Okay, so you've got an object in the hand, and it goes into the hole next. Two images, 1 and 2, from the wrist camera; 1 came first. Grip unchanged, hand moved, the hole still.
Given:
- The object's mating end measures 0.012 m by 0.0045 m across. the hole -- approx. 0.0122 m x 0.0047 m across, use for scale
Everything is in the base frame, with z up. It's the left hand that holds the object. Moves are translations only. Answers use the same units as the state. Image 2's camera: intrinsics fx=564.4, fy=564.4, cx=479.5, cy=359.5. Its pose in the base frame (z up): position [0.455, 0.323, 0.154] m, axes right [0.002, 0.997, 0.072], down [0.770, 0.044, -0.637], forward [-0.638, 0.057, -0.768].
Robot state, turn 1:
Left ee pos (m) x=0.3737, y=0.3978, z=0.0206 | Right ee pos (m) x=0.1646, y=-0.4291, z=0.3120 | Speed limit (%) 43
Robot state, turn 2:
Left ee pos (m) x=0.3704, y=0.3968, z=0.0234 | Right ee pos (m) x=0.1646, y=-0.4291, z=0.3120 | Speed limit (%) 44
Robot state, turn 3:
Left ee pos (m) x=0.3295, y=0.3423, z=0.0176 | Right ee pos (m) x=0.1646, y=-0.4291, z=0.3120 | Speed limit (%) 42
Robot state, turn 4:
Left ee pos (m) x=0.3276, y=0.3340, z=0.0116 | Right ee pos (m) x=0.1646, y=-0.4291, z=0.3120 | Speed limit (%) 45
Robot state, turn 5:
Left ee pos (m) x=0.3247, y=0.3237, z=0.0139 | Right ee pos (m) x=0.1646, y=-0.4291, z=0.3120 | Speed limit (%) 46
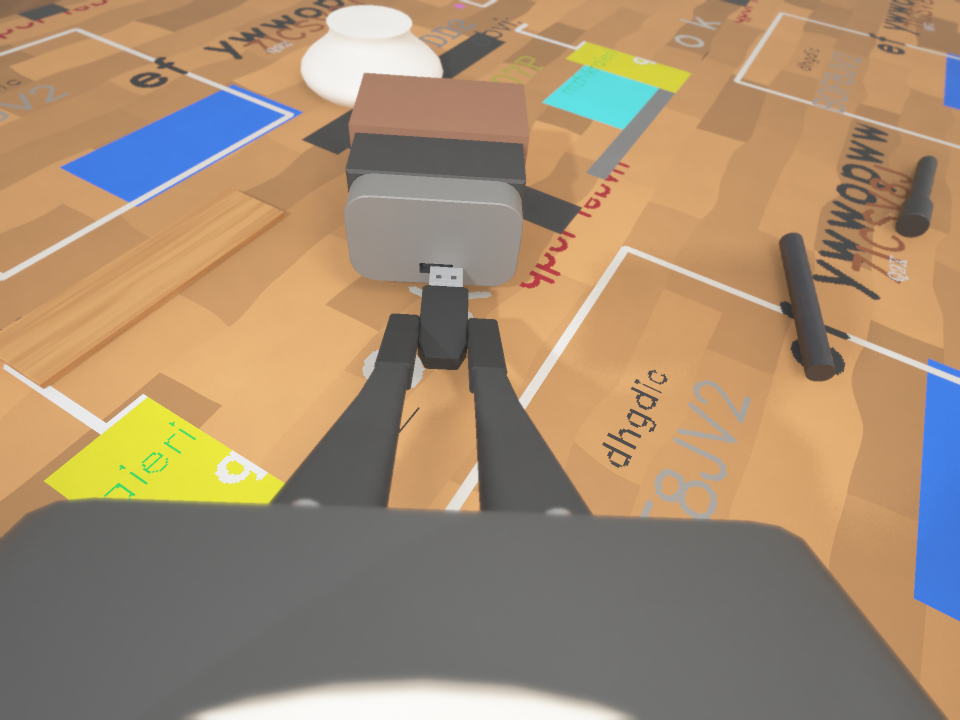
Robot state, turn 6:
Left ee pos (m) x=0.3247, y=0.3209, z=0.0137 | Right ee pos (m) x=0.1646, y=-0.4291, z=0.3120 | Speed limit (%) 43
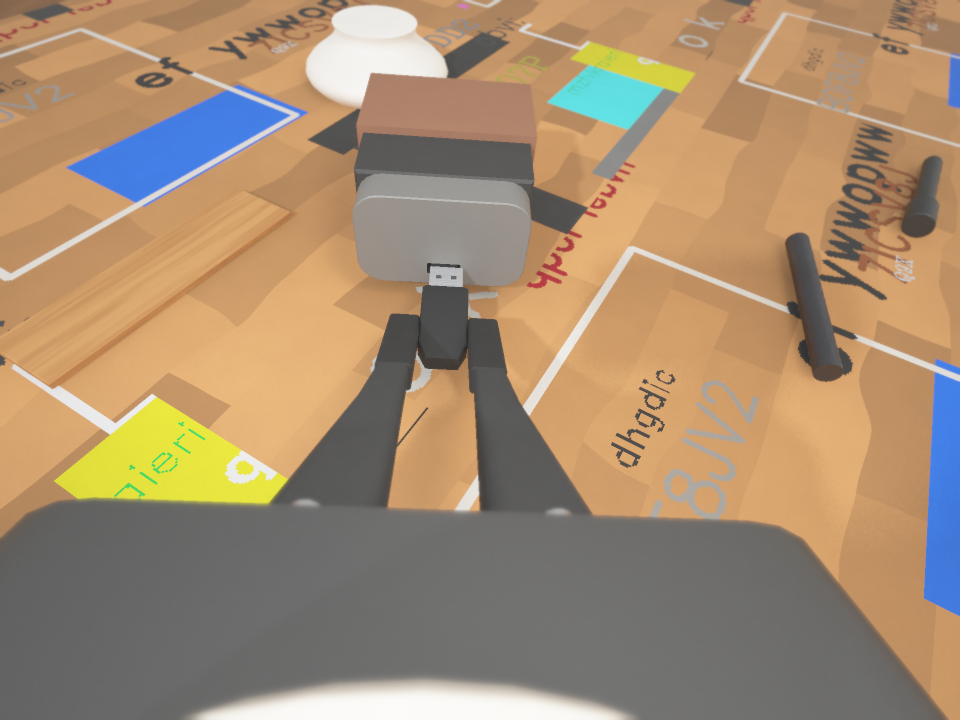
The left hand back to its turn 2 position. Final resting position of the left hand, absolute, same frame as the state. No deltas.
x=0.3704, y=0.3968, z=0.0234
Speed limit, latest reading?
43%
